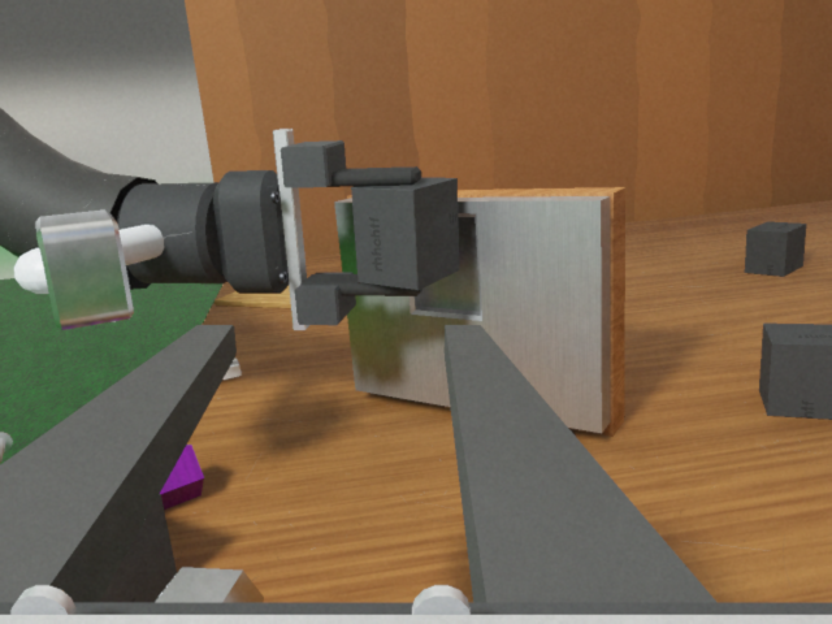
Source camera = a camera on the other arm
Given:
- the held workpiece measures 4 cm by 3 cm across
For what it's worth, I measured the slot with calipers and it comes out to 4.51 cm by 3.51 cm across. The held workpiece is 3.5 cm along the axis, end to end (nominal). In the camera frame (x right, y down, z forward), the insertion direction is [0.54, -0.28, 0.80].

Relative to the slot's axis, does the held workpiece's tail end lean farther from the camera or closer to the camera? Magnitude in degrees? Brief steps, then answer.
Leading end at (429, 223)
30 mm back along its center line: (391, 236)
If it were straight, that would be at (391, 235)
The difference has a component of 0.5 px farther from the camera
At about 1.99 px/mm, that's 0.5 / 1.99 = 0.3 mm
Its tail end leans asin(0.3 / 30) = 1° that way, so its leading end points closer to the camera
Final answer: farther, 1 deg

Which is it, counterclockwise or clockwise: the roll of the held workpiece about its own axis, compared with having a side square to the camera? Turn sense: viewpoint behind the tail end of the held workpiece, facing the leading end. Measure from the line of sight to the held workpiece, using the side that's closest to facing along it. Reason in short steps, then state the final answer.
Across its leading end, its midline runs from (427, 177) to (430, 267)
Square to the camera, that would run from (414, 179) to (443, 265)
So it's rolled about 20° clockwise
Final answer: clockwise

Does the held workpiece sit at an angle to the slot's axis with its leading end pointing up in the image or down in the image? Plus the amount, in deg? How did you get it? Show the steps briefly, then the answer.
Leading end at (429, 223)
30 mm back along its center line: (391, 236)
If it were straight, that would be at (391, 235)
The difference has a component of 0.4 px down in the image
At about 2.47 px/mm, that's 0.4 / 2.47 = 0.2 mm
Its tail end leans asin(0.2 / 30) = 0° that way
Final answer: 0 deg

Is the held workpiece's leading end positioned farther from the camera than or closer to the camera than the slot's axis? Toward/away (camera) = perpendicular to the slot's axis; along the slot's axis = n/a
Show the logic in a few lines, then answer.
Leading end at (429, 223), slot at (441, 266)
Gap along the axis ≈ 6.5 mm
Pushed straight in, it lands at (436, 220)
Its miss has a component of 11.5 px closer to the camera
Scale that way ≈ 1.87 px/mm
Offset = 11.5 / 1.87 = 6.1 mm
Final answer: closer

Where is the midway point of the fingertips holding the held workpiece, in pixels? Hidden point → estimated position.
(420, 231)

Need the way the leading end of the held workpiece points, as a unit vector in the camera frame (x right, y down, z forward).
[0.54, -0.29, 0.79]

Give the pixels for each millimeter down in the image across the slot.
2.2

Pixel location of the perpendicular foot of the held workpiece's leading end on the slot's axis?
(434, 269)
